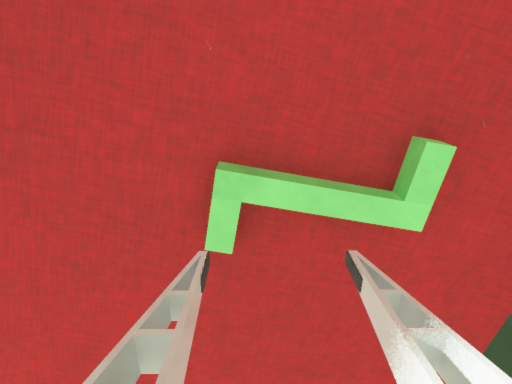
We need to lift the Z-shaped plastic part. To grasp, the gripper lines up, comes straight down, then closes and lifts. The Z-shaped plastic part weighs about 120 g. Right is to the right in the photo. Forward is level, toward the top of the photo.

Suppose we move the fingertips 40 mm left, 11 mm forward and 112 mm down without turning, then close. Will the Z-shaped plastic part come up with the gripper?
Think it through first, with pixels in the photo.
Open fingertips: (176, 163) and (254, 162)
Their height above the table: 12 mm
Way in: clear.
The fingers overlap it by 10 mm from their tips.
They only catch its edge, so the first finger pushes it aside.
Answer: No

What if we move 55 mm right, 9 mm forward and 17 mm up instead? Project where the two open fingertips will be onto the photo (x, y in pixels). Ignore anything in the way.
(350, 261) and (508, 260)

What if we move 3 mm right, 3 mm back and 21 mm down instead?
(221, 238) and (338, 238)

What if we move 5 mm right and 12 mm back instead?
(221, 279) and (353, 278)

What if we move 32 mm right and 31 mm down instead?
(277, 224) and (388, 223)

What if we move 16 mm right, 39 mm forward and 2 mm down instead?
(246, 169) and (395, 169)

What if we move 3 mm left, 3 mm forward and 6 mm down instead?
(204, 244) and (335, 243)

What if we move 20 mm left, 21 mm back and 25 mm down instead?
(180, 266) and (290, 265)
